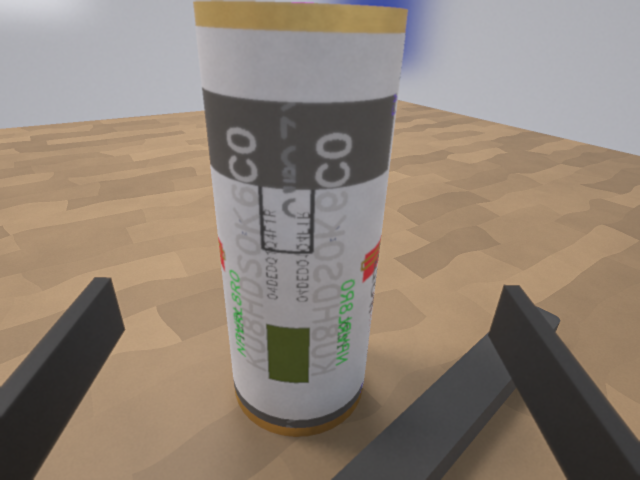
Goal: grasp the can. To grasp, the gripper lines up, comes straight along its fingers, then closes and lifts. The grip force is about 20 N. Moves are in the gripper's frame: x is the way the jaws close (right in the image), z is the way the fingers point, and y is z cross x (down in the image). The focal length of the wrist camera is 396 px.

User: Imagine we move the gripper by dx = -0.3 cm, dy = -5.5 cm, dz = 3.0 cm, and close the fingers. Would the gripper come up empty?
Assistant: No.

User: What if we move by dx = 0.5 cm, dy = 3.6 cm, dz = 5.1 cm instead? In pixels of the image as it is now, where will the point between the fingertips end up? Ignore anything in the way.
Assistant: (322, 296)

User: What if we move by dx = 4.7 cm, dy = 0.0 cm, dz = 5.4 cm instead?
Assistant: (436, 218)

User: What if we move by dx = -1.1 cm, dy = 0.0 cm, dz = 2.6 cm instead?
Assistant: (275, 253)

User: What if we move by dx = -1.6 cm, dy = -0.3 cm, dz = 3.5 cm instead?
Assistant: (263, 229)
